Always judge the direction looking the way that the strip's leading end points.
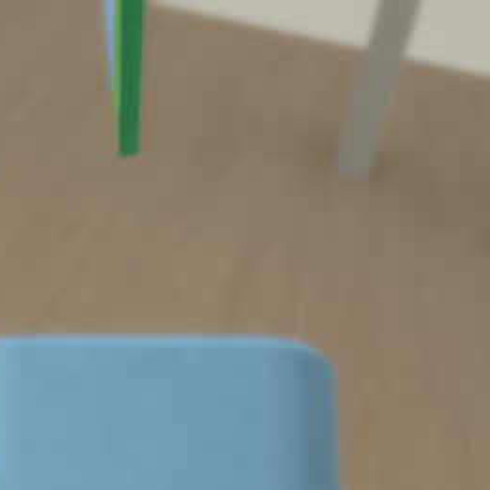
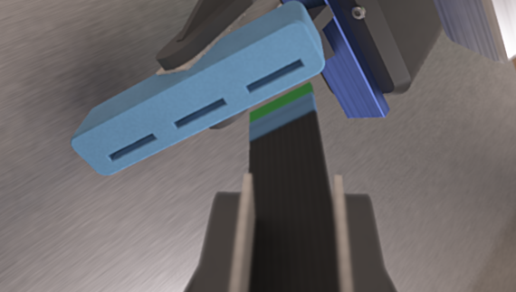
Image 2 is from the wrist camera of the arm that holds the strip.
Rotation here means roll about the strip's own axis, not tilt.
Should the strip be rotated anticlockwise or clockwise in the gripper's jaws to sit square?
Clockwise
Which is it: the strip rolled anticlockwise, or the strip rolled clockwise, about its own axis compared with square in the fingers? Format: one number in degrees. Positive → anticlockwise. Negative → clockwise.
30
